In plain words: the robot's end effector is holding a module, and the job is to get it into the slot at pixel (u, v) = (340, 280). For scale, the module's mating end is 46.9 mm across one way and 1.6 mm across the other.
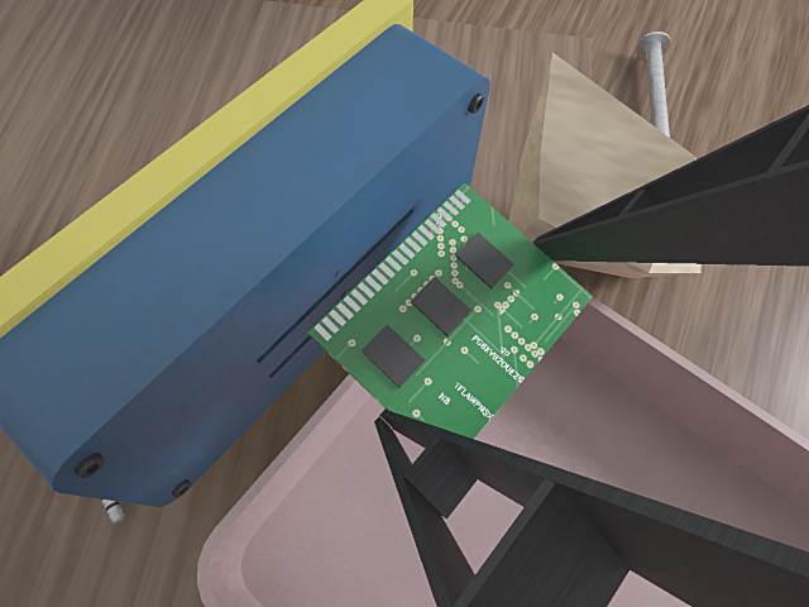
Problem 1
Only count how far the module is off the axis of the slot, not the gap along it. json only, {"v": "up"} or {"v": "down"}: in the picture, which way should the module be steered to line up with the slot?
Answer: {"v": "down"}

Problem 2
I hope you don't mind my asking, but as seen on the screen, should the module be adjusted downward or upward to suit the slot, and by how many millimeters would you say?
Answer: Downward, 10.9 mm

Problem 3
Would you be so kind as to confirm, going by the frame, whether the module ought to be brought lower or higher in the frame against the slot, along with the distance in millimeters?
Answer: Lower, 10.9 mm

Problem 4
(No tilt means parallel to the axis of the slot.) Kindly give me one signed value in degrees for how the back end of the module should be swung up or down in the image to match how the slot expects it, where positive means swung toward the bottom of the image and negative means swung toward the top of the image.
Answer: -4°

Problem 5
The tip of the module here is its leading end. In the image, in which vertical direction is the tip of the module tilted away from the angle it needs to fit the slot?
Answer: Up

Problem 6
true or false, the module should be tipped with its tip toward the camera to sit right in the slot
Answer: false

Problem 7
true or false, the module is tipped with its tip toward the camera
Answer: true
